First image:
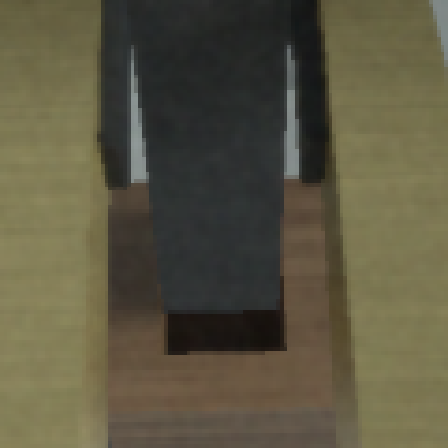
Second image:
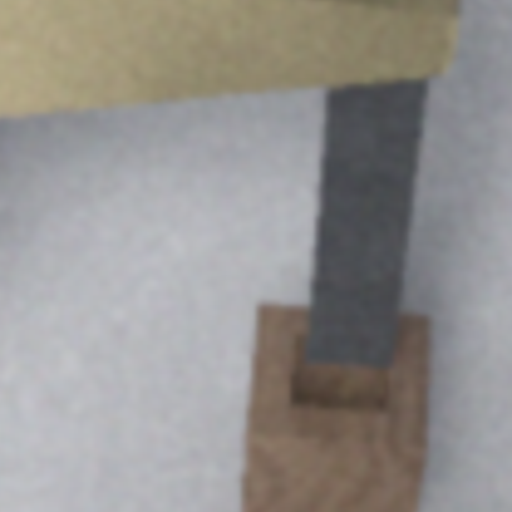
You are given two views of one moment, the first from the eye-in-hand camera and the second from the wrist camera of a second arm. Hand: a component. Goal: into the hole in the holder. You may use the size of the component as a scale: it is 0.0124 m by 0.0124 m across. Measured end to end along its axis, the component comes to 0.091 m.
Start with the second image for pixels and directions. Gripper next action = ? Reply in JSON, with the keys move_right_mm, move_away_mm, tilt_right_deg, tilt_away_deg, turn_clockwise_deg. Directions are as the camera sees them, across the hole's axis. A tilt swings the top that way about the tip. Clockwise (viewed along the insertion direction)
{"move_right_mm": -0.8, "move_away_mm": -0.1, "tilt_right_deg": 0, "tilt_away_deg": 0, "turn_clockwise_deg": 0}
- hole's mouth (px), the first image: [221, 289]
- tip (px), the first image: [219, 254]
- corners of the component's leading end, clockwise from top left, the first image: [162, 201], [272, 199], [278, 309], [163, 312]
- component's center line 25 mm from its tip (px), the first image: [215, 157]
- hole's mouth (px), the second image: [340, 372]
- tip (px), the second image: [350, 334]
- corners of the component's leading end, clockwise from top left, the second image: [309, 300], [394, 306], [392, 369], [304, 363]
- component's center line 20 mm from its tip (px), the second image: [360, 232]
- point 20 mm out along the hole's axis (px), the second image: [350, 275]
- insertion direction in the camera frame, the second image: [0.00, 0.60, 0.80]
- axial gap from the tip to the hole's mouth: 8.2 mm
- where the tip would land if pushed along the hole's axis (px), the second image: [346, 372]
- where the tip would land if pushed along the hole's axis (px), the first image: [220, 281]
